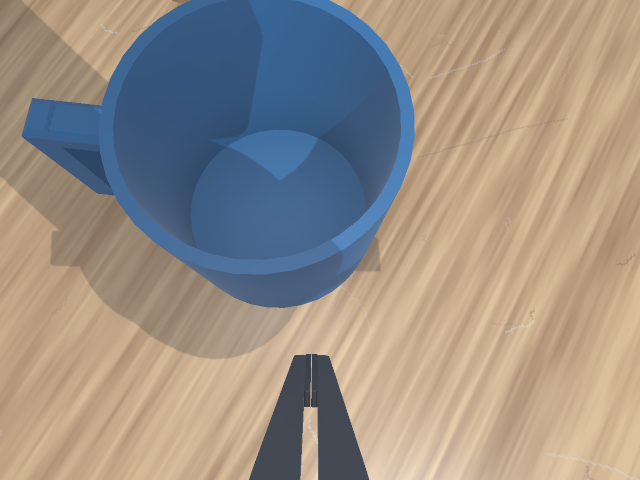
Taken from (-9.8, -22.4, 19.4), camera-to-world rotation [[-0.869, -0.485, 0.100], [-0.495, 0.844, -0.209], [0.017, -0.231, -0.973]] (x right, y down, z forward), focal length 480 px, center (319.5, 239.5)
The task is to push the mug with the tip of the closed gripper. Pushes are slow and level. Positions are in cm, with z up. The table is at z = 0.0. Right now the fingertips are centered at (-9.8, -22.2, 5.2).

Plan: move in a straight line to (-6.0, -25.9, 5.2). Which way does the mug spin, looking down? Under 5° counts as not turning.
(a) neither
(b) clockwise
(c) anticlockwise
a
